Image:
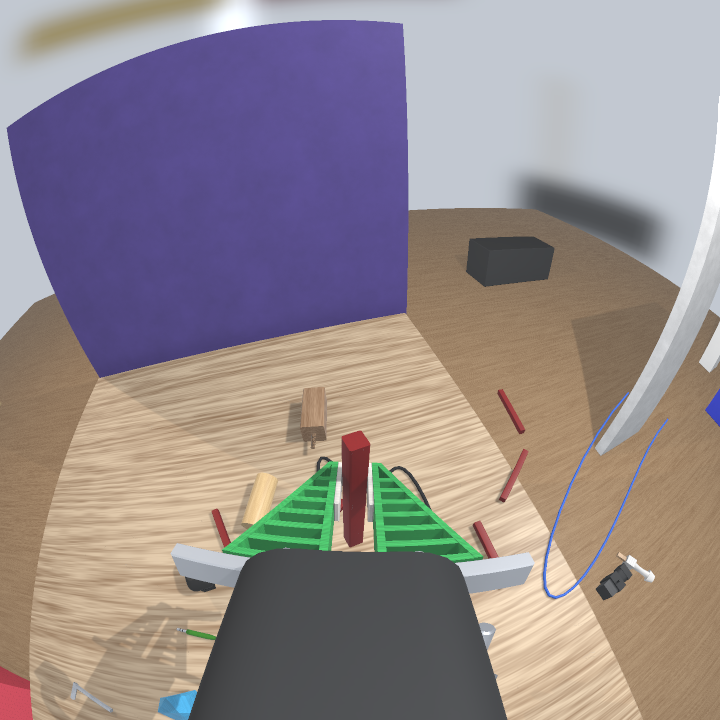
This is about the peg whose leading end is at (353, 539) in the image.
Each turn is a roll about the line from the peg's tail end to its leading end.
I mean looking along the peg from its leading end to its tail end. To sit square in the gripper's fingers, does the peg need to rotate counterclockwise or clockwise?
counterclockwise
